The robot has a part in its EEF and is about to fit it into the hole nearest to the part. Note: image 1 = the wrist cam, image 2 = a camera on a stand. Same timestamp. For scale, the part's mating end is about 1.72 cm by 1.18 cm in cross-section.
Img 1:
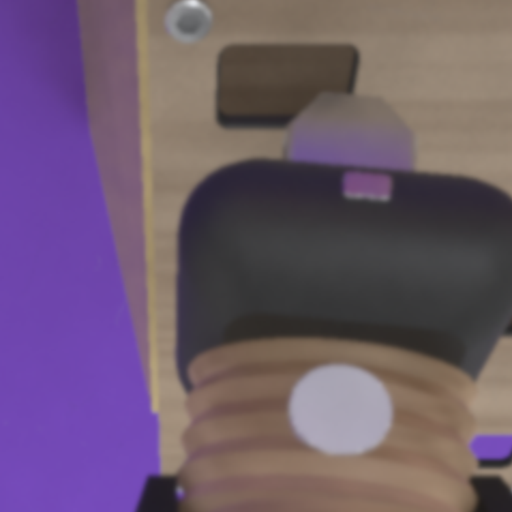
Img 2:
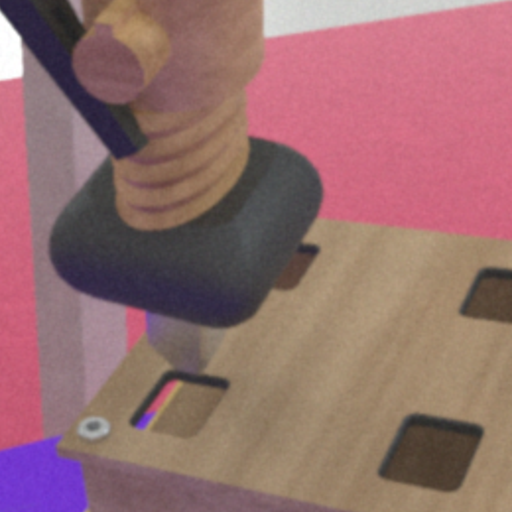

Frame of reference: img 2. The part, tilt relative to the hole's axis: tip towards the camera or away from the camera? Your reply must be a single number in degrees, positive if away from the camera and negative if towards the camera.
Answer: 8
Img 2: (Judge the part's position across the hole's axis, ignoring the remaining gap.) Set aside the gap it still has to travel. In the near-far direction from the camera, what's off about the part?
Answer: It's too far from the camera.
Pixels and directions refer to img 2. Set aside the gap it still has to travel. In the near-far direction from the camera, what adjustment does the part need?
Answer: Move it nearer the camera.
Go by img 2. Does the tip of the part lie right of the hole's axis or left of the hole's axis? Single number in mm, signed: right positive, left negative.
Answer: 4.1
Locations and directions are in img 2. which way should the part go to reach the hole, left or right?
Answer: left
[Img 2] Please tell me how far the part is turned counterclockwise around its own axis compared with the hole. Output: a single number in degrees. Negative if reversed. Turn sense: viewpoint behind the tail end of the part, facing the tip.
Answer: -1
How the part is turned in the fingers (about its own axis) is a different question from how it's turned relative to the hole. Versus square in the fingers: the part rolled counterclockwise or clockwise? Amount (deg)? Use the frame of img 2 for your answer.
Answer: 0°
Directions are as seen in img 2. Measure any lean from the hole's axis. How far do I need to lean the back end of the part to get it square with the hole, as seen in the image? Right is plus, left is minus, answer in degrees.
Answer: -2°
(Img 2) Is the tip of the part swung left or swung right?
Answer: It's swung left.
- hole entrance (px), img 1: (285, 88)
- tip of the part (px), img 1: (348, 111)
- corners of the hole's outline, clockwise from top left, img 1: (221, 47), (358, 47), (344, 127), (218, 127)
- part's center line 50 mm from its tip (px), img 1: (328, 430)
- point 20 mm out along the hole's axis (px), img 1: (290, 192)
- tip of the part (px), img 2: (196, 357)
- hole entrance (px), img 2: (180, 402)
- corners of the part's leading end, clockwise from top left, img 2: (190, 339), (219, 347), (201, 375), (172, 367)
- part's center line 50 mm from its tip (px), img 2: (181, 140)
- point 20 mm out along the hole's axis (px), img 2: (168, 313)
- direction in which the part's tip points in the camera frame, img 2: [0.14, 0.79, 0.59]
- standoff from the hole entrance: 4.5 mm
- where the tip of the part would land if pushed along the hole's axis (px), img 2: (198, 376)
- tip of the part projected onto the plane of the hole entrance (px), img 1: (346, 89)
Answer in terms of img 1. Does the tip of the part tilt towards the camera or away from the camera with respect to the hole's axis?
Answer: towards
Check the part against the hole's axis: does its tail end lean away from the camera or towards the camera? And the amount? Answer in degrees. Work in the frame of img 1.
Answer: away, 5°
